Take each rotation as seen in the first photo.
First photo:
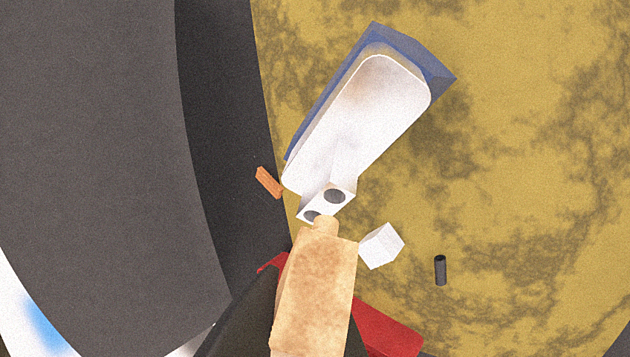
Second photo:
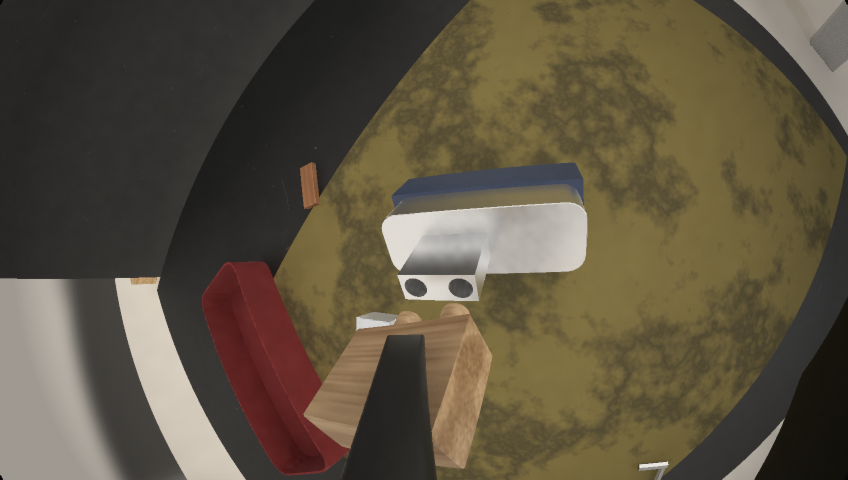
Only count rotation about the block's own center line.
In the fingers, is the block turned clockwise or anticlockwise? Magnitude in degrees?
25° anticlockwise
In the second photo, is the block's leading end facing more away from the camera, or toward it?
away
